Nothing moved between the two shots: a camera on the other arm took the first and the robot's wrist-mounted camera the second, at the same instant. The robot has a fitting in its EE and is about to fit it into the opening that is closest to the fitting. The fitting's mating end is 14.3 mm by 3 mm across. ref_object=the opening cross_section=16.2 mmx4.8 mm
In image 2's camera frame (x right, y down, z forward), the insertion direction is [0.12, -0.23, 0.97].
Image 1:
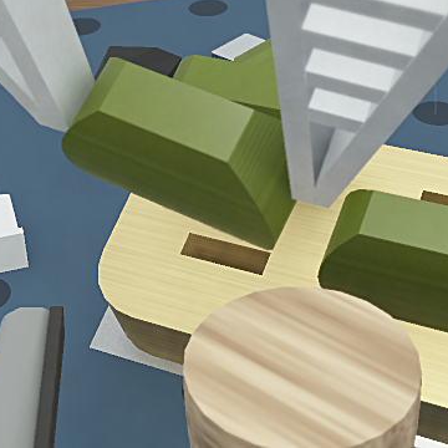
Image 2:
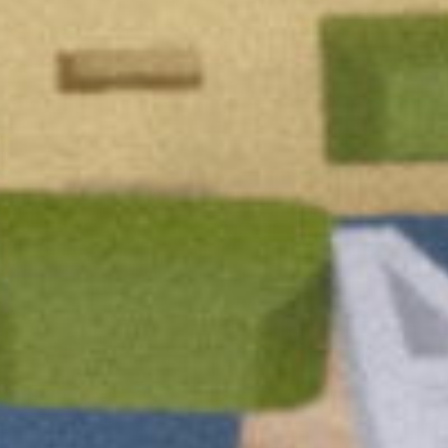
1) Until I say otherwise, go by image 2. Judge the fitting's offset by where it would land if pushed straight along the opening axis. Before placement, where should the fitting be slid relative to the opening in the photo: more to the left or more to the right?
It should be slid more to the left.
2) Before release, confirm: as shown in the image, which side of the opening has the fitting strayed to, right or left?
Right
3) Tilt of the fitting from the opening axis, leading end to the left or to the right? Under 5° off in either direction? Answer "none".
Left
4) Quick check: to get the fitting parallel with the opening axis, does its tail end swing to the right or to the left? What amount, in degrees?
Left, 9°
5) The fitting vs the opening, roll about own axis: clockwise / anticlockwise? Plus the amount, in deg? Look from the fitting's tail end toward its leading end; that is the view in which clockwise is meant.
Clockwise, 6°
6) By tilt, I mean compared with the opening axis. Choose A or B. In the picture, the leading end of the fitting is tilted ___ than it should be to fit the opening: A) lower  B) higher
B
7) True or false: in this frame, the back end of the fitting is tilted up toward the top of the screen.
False
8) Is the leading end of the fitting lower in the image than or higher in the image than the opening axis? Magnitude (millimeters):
Lower, 7.1 mm
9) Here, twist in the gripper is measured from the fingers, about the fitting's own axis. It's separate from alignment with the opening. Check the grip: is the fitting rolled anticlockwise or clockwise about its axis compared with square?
Clockwise
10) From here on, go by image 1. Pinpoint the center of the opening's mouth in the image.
(225, 253)
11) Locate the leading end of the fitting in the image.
(206, 217)
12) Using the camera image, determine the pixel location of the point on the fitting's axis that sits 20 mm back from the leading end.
(191, 164)
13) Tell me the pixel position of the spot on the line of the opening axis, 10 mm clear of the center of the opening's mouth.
(214, 224)
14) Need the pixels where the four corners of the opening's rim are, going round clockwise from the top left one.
(189, 232), (271, 252), (262, 275), (179, 254)
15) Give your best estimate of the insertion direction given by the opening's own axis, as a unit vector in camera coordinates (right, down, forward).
[0.23, 0.60, 0.77]
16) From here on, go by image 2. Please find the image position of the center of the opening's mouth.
(128, 70)
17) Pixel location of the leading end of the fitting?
(140, 195)
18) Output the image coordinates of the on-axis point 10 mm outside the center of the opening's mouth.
(112, 88)
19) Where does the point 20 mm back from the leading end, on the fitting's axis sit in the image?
(138, 278)
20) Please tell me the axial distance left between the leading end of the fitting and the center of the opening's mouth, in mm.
26.3 mm
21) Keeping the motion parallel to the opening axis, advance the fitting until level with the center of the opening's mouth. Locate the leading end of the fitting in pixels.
(178, 135)
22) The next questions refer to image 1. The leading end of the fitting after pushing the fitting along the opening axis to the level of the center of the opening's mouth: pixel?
(236, 295)
